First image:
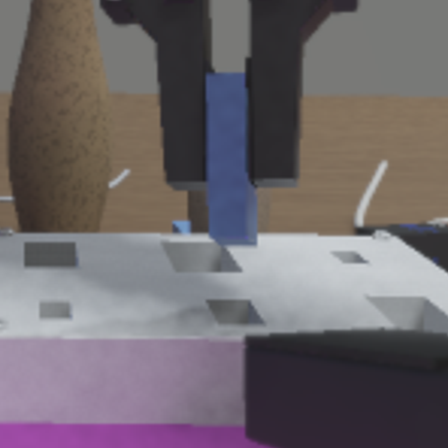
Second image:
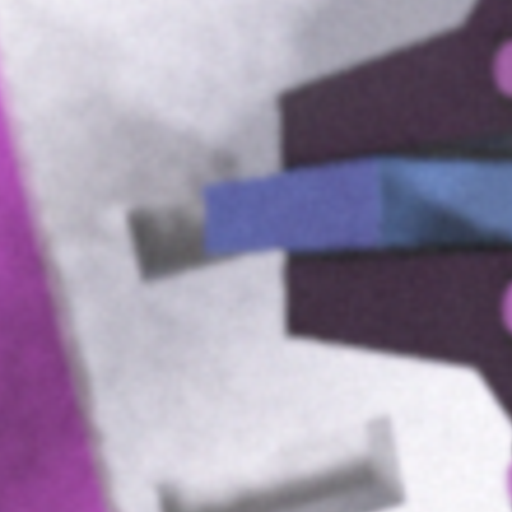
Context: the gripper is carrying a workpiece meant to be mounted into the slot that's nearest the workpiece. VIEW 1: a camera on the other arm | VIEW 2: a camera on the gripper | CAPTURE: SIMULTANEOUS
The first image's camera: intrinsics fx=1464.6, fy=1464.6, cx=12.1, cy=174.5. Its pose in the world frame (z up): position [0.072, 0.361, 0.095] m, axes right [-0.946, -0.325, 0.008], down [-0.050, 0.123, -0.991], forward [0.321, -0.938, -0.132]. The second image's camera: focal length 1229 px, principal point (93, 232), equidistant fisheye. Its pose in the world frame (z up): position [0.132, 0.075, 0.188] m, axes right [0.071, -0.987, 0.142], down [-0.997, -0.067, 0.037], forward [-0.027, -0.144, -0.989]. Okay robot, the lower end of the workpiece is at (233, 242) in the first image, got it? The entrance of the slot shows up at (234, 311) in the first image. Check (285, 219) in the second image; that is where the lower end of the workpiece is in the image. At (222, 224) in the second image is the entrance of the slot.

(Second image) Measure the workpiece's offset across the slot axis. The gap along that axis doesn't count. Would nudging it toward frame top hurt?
Yes
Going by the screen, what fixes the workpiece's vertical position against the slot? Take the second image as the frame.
Bring it lower
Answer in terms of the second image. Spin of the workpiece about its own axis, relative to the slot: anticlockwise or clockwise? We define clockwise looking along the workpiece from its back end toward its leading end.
Clockwise
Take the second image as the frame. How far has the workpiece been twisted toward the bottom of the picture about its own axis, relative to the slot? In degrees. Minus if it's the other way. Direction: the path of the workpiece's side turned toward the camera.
-14
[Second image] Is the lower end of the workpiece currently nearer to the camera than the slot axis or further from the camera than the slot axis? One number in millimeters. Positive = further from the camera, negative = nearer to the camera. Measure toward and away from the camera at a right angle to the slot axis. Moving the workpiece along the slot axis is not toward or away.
5
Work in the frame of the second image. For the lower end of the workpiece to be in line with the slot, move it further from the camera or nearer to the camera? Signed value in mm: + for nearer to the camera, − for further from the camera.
5
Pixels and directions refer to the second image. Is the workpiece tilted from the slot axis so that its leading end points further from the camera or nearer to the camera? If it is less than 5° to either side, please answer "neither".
Nearer
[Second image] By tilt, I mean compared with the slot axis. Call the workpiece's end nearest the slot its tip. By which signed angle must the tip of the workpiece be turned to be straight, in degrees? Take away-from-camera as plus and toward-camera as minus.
+14°
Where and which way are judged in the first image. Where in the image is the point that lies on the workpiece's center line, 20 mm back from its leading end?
(232, 157)
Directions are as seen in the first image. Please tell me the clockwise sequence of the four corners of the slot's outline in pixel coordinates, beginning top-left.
(204, 298), (248, 299), (266, 325), (218, 324)
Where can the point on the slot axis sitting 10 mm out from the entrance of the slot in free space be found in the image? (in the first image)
(235, 268)
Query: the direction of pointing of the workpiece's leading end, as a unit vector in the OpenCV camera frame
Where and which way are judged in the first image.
[0.00, 0.99, -0.13]
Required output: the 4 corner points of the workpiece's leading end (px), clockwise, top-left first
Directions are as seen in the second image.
(202, 185), (361, 187), (362, 251), (203, 253)
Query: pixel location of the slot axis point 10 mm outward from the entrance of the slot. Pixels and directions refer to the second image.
(240, 226)
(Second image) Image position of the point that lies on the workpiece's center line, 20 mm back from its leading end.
(375, 211)
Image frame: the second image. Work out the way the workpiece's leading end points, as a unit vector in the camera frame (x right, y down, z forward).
[-0.39, 0.04, 0.92]
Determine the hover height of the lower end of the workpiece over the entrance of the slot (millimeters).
15 mm
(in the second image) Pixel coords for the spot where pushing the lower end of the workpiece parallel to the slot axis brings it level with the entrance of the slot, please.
(254, 216)
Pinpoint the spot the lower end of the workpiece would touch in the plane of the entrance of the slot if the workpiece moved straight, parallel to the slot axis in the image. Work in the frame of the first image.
(231, 306)
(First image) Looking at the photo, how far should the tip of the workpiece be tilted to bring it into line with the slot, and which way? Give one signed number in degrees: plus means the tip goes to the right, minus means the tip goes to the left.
-3°
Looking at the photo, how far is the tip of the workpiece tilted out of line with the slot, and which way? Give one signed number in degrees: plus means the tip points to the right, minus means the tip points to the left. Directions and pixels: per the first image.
3°
